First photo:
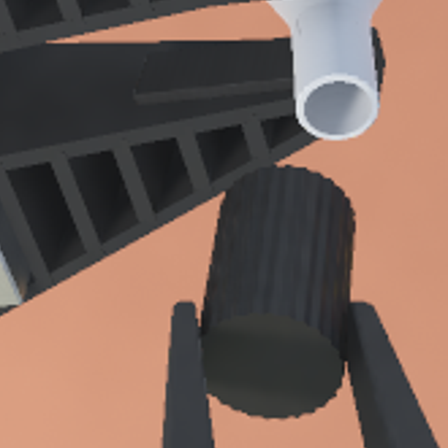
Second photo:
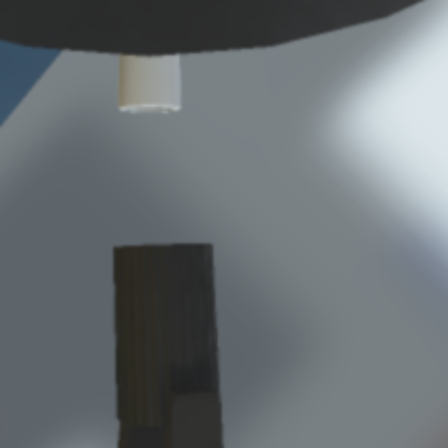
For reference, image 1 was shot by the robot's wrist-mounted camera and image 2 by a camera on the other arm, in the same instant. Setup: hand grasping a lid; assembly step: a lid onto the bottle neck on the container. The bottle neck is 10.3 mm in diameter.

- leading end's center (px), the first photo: (286, 217)
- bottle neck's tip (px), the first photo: (337, 108)
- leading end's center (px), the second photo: (162, 245)
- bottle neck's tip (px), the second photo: (149, 109)
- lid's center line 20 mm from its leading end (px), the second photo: (167, 382)
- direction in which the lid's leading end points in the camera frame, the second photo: [-0.03, -0.97, 0.23]
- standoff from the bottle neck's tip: 21.8 mm
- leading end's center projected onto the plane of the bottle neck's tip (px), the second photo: (162, 105)
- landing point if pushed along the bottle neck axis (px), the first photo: (282, 106)
